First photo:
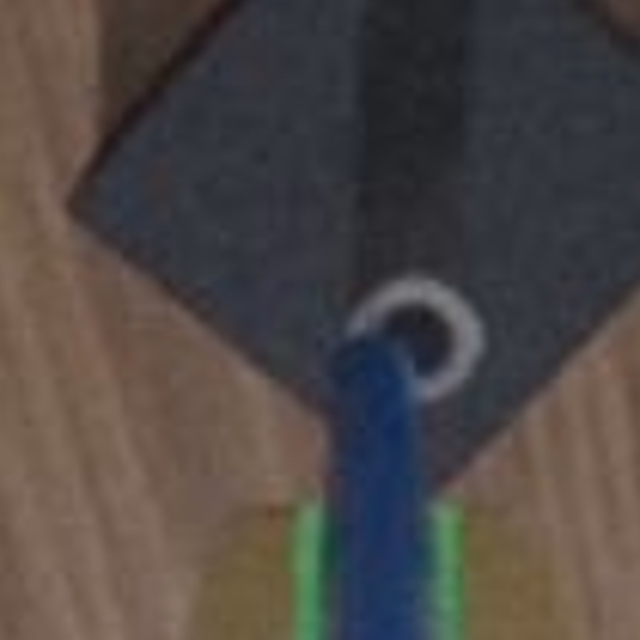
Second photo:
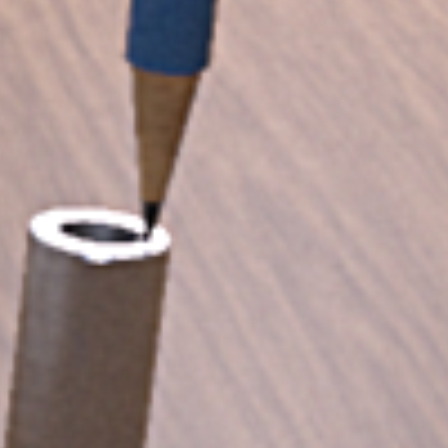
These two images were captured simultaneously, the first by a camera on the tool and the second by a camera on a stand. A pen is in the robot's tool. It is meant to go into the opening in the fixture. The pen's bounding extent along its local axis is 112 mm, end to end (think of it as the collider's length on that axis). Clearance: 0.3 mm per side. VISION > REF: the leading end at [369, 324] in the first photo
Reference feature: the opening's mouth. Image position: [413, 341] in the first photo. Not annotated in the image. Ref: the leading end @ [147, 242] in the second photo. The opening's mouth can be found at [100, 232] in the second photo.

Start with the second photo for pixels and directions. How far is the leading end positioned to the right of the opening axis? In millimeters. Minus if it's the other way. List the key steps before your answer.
Leading end at [147, 242], opening at [100, 232]
Gap along the axis ≈ 0.2 mm
Pushed straight in, it lands at [147, 244]
Its miss has a component of 48.3 px to the right
Scale that way ≈ 11.72 px/mm
Offset = 48.3 / 11.72 = 4.1 mm
Answer: 4.1
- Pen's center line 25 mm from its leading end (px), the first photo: [372, 398]
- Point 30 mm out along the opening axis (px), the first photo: [418, 471]
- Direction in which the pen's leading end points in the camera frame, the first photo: [-0.01, -0.31, 0.95]
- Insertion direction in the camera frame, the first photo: [0.01, -0.41, 0.91]
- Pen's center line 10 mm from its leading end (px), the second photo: [159, 134]
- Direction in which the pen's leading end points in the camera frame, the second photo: [-0.05, 0.92, 0.39]
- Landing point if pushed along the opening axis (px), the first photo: [369, 324]
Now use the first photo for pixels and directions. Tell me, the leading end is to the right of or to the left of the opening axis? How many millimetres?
4.1 mm left
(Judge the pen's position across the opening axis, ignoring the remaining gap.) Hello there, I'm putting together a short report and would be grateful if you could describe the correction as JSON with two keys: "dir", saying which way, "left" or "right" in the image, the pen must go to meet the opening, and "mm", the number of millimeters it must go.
{"dir": "right", "mm": 4.1}
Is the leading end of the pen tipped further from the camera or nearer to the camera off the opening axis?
Further
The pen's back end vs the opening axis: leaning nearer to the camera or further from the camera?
Nearer
